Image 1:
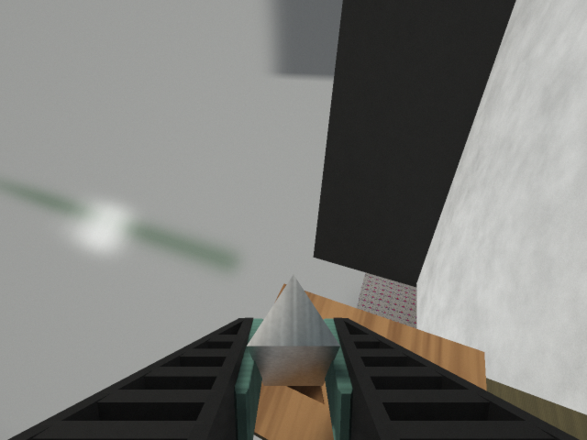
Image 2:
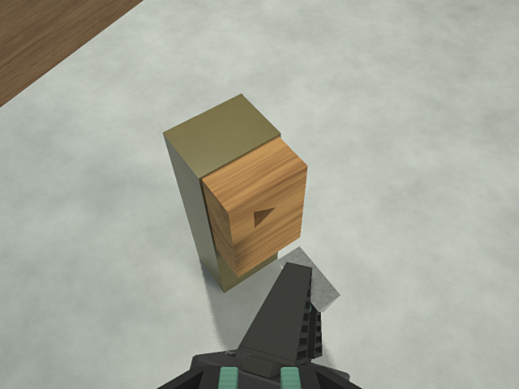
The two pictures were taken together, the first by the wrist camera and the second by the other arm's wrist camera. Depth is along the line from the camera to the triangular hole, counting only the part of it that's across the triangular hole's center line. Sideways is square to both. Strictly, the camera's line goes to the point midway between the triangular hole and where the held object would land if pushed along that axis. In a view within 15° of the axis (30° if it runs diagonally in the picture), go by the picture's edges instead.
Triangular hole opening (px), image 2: (261, 216)
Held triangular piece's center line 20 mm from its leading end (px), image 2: (311, 286)
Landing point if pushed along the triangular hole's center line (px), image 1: (301, 388)
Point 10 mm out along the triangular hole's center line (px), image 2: (272, 228)
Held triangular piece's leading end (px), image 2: (287, 256)
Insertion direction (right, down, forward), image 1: [0.09, 0.68, 0.73]
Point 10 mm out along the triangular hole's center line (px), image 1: (303, 369)
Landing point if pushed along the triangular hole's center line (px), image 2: (256, 219)
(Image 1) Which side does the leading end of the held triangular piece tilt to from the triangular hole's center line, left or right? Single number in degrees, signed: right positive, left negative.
-5
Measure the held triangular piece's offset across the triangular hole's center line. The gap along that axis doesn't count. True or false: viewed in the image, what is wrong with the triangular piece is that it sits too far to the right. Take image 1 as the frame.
False
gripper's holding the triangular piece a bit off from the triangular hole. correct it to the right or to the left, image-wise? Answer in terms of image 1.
to the right
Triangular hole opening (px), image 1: (305, 377)
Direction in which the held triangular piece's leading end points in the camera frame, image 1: [0.00, 0.67, 0.74]
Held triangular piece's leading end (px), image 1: (293, 366)
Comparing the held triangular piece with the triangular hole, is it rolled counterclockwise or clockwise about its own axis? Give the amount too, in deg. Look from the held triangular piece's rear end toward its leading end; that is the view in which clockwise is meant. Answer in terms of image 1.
23 deg counterclockwise
